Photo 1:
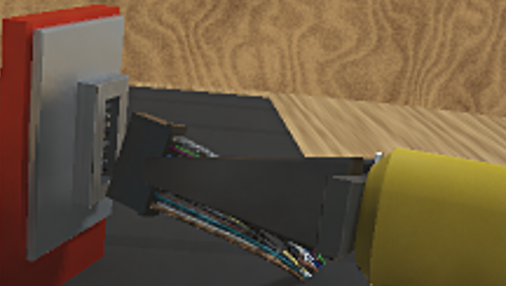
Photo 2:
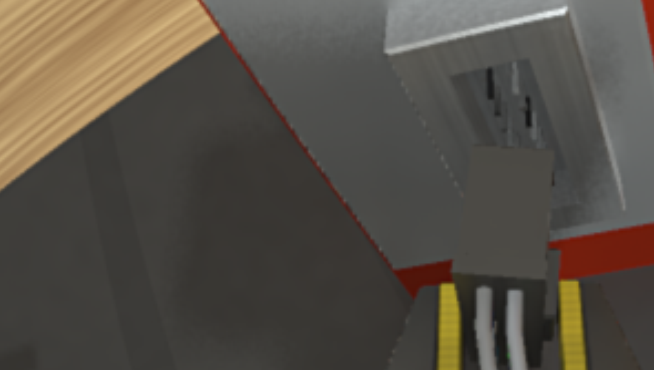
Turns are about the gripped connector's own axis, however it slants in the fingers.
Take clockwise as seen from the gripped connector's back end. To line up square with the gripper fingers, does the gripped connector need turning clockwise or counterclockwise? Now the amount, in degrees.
0°

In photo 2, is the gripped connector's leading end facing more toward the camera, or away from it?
Away
